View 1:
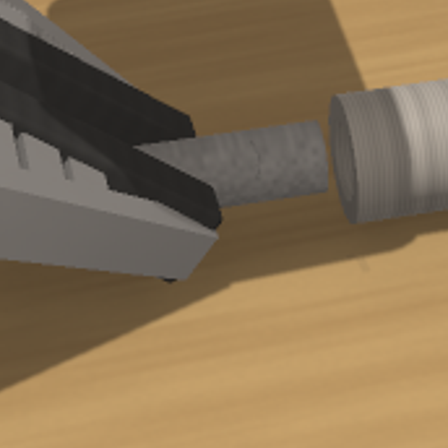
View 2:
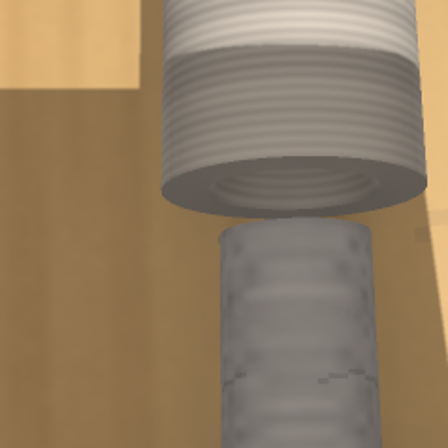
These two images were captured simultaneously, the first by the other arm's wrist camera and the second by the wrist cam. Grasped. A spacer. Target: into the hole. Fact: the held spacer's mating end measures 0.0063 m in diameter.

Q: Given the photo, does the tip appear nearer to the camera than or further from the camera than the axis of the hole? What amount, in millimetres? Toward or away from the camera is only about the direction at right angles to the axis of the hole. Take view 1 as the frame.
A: 0.4 mm nearer

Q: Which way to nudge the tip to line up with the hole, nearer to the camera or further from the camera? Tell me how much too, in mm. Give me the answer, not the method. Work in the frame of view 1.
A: 0.4 mm further

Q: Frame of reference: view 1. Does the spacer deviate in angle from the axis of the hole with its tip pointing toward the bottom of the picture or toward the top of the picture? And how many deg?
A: 0°

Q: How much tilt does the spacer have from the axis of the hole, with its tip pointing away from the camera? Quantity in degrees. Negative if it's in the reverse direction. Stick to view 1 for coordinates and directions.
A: 0

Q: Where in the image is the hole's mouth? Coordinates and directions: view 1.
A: (343, 159)

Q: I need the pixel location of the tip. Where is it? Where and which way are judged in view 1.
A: (320, 156)

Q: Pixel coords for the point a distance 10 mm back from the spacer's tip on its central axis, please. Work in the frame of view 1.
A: (207, 172)

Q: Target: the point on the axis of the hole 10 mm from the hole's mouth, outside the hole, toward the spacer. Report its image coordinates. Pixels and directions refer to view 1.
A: (230, 176)

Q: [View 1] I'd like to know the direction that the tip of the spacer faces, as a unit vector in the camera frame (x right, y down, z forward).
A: [0.97, -0.17, 0.15]

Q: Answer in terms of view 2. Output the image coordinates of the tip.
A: (295, 234)

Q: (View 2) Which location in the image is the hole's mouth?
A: (294, 190)

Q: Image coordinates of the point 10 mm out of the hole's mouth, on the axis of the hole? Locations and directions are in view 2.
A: (301, 439)

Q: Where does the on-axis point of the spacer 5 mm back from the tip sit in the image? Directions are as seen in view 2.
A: (299, 359)

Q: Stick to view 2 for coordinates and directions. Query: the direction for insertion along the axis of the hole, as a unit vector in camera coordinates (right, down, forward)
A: [-0.03, -0.92, 0.40]

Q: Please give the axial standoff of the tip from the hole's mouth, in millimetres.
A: 2.0

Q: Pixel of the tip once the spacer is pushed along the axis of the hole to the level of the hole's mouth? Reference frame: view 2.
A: (294, 186)

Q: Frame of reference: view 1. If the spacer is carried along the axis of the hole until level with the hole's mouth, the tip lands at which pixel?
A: (342, 153)
